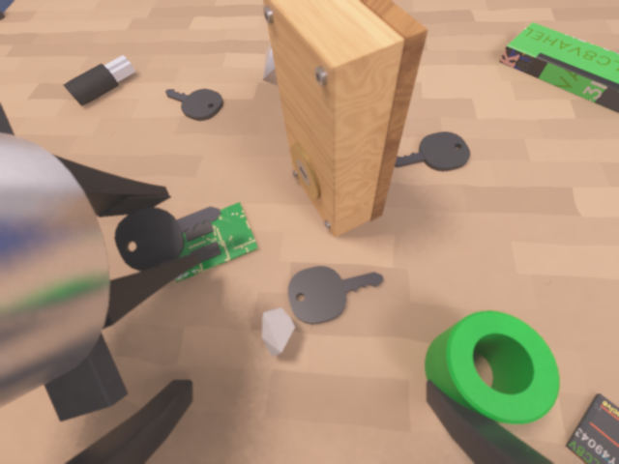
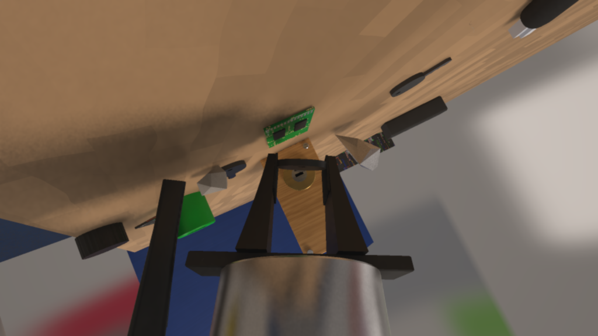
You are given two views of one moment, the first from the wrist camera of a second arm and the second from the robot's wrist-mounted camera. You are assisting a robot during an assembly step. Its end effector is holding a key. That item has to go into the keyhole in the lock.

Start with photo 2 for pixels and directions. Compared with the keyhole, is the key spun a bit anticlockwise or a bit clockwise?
clockwise
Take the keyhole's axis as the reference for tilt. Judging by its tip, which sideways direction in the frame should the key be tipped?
Right
